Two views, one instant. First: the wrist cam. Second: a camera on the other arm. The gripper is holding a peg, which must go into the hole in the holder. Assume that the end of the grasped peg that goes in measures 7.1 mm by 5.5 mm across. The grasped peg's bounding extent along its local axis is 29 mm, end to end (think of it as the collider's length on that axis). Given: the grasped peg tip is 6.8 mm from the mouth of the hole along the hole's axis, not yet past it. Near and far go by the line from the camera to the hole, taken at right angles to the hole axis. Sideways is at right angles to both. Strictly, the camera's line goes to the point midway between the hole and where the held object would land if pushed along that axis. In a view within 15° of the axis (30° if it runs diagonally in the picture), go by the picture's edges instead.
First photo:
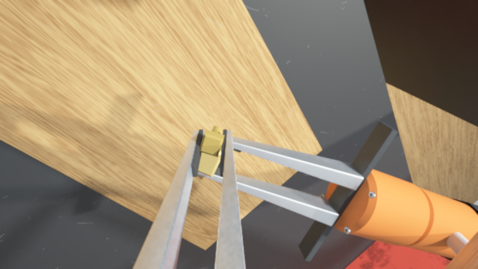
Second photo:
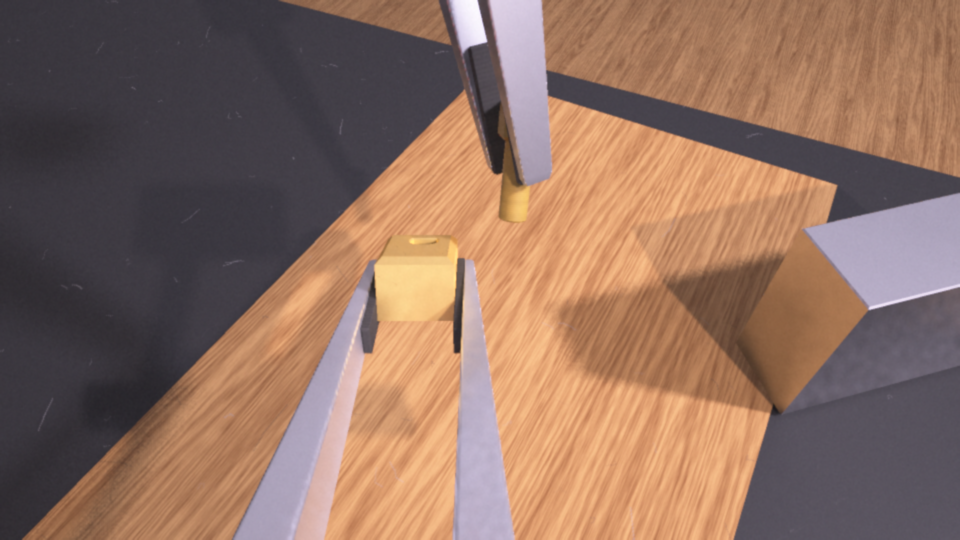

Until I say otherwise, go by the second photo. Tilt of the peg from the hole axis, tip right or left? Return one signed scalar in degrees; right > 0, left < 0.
-5

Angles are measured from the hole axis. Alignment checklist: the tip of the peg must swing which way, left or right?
right

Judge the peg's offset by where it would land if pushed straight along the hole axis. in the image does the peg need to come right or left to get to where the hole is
left

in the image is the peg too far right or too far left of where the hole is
too far right

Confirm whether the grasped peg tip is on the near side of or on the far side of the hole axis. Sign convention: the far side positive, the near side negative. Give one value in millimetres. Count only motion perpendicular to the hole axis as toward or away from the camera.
-5.7

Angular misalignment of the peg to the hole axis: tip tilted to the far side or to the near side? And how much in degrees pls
0 deg
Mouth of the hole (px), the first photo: (195, 155)
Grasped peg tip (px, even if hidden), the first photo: (215, 131)
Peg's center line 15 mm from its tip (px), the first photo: (213, 138)
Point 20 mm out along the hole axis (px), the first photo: (189, 169)
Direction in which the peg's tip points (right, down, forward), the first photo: [0.01, -0.26, 0.97]
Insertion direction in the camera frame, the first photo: [0.04, -0.33, 0.94]
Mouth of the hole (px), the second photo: (424, 240)
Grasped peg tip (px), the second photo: (512, 219)
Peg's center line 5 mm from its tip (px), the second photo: (514, 199)
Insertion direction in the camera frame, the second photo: [0.00, 0.95, 0.32]
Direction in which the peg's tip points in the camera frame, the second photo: [-0.08, 0.95, 0.31]
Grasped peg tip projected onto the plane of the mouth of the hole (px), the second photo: (511, 246)
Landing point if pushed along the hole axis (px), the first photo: (217, 127)
